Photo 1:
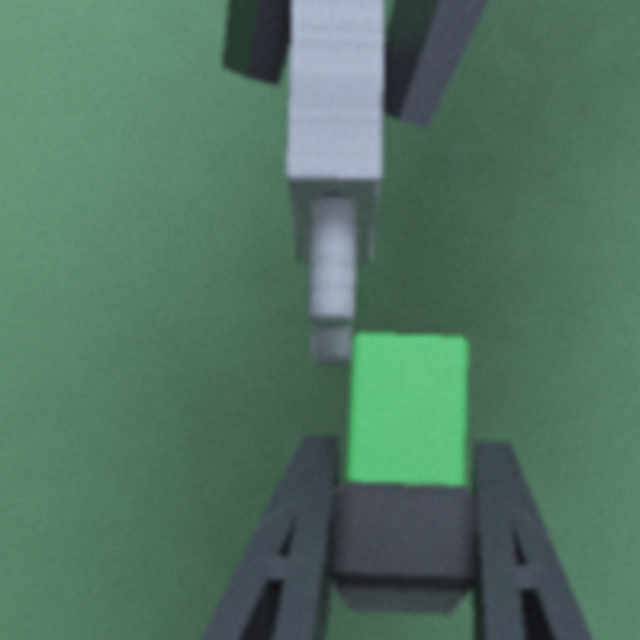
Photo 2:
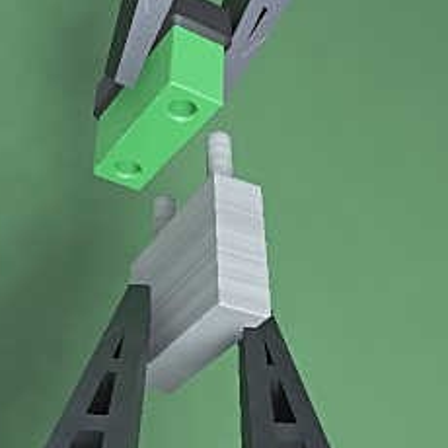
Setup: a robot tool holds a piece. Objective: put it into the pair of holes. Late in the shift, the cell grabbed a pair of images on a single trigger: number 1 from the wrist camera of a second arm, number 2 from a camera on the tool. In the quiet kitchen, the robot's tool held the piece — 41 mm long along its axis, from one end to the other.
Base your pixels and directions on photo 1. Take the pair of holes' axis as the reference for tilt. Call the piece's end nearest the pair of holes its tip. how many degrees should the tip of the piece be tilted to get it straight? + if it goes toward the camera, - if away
+3°

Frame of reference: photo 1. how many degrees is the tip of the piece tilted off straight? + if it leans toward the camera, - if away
-3°

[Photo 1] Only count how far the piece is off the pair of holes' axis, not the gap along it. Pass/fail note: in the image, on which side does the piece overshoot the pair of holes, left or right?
Left
